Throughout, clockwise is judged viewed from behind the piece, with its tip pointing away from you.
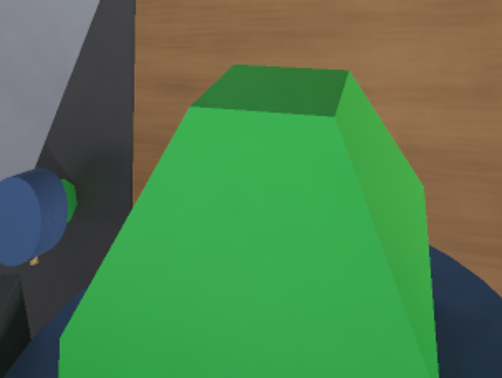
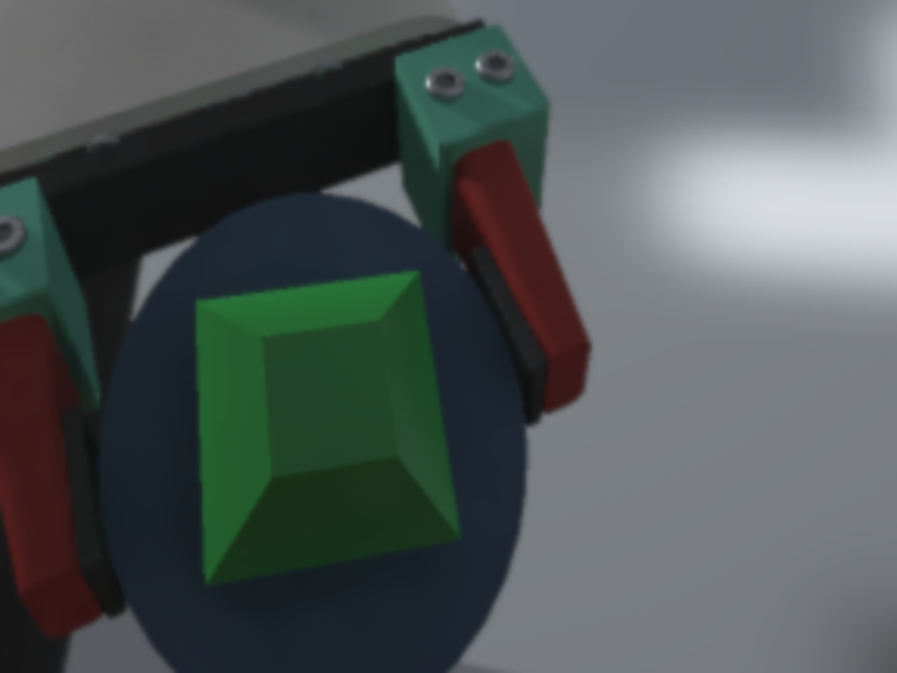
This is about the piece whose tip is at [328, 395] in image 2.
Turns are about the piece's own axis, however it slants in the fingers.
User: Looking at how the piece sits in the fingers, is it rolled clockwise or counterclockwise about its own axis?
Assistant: Counterclockwise

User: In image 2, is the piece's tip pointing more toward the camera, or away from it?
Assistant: Toward
